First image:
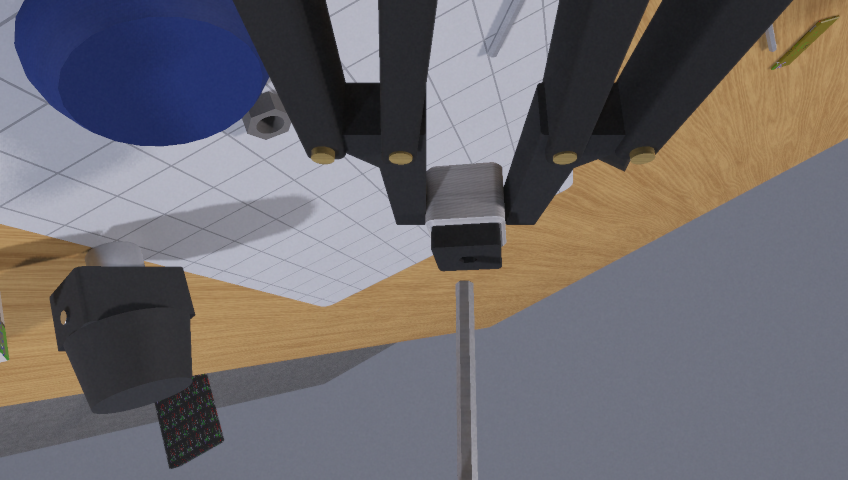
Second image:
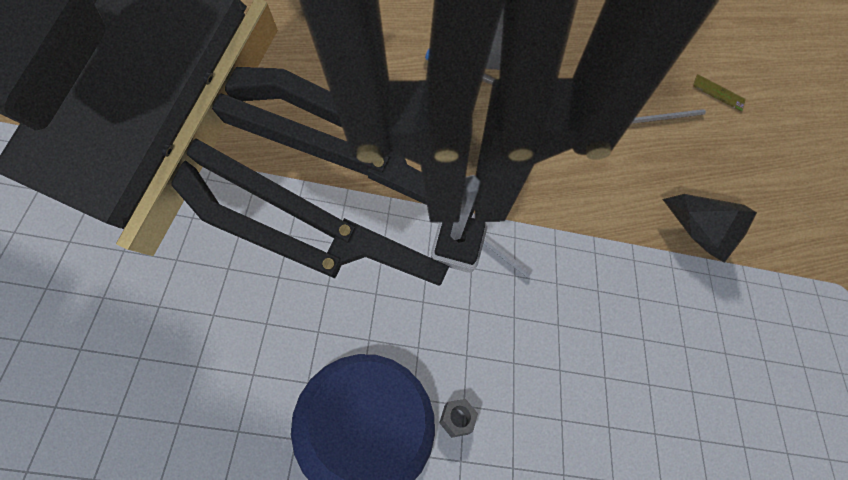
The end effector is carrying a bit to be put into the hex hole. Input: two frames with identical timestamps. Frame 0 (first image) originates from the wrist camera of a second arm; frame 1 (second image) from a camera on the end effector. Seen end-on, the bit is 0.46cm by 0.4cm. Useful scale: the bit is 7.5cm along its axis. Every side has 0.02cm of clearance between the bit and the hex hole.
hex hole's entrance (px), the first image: (467, 259)
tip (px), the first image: (464, 282)
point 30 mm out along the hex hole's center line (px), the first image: (470, 375)
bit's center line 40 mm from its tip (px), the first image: (467, 450)
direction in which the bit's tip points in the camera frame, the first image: [0.01, -0.92, 0.40]
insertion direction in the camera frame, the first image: [0.01, -0.92, 0.40]
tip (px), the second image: (456, 234)
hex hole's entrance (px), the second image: (460, 236)
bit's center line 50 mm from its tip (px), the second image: (464, 205)
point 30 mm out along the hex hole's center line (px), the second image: (465, 221)
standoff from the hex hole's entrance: 7 mm
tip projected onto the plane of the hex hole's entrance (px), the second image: (455, 237)
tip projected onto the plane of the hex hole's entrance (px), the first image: (464, 257)

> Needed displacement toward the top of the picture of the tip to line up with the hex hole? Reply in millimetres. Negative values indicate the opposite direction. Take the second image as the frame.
0
